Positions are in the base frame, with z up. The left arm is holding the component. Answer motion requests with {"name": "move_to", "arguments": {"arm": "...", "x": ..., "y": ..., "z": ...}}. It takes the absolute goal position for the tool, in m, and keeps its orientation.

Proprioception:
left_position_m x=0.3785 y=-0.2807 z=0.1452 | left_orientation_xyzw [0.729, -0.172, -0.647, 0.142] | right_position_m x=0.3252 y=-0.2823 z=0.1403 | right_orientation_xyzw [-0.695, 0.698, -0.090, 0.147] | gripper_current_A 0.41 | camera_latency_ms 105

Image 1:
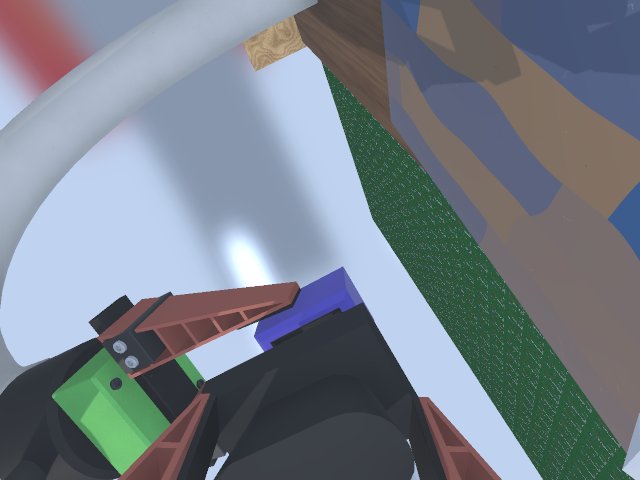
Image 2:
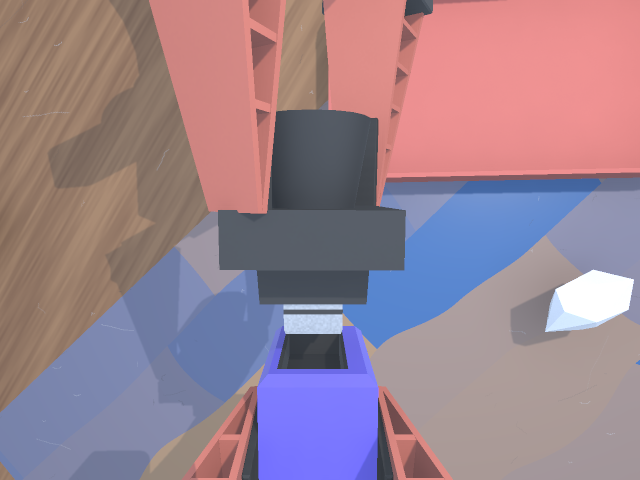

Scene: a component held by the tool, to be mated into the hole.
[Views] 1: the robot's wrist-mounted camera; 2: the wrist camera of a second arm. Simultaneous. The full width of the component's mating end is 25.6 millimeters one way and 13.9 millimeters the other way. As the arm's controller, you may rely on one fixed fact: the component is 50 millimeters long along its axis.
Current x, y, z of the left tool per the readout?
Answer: x=0.3785 y=-0.2807 z=0.1452
